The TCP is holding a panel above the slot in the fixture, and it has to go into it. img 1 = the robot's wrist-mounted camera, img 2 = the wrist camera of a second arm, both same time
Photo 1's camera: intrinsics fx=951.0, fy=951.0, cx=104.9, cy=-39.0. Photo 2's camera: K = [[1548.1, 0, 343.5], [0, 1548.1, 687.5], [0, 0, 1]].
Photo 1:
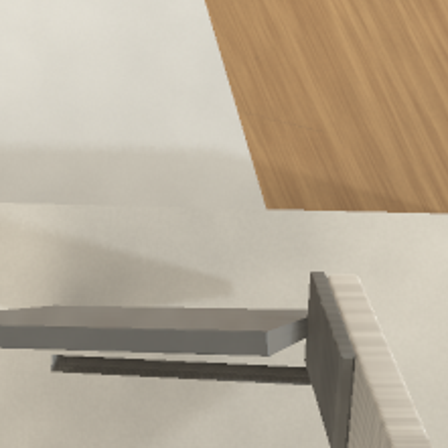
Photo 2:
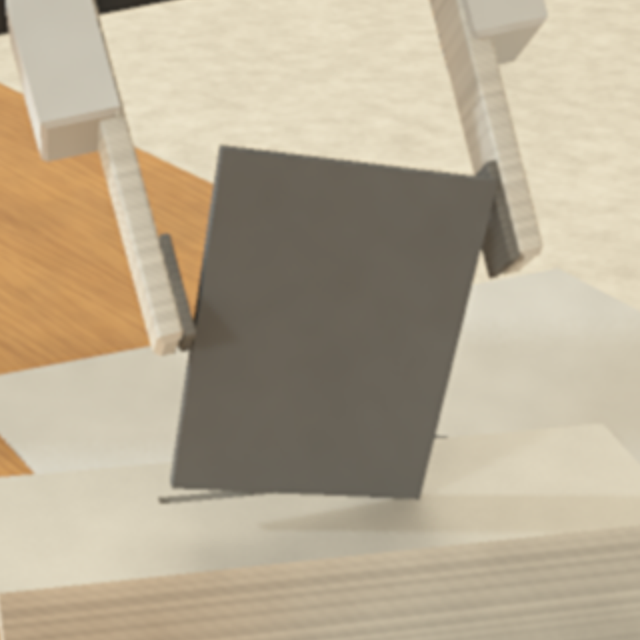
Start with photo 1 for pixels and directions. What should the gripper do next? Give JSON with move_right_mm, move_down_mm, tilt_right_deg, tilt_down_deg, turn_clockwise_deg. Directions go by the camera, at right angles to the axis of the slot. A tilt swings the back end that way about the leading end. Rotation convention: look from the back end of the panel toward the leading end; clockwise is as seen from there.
{"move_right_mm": 0.1, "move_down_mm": 10.5, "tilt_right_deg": 10, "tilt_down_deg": 1, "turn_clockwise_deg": 2}
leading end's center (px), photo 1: (185, 315)
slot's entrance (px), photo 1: (188, 370)
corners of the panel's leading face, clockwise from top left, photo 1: (54, 305), (328, 309), (329, 326), (53, 320)
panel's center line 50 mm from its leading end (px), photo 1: (104, 329)
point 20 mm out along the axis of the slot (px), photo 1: (180, 382)
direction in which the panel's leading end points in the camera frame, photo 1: [0.32, 0.29, 0.90]
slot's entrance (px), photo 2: (284, 489)
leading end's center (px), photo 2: (297, 491)
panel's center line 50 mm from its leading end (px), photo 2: (342, 263)
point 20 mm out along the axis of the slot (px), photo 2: (285, 405)
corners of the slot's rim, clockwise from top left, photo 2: (157, 497), (403, 474), (407, 480), (160, 504)
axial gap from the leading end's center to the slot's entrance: 5 mm
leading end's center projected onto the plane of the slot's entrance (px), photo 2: (297, 511)
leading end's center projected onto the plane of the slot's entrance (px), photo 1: (186, 314)
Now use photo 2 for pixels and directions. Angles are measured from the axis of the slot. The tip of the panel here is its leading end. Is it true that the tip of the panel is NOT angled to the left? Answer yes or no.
no
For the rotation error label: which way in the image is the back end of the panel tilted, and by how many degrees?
Right, 9°
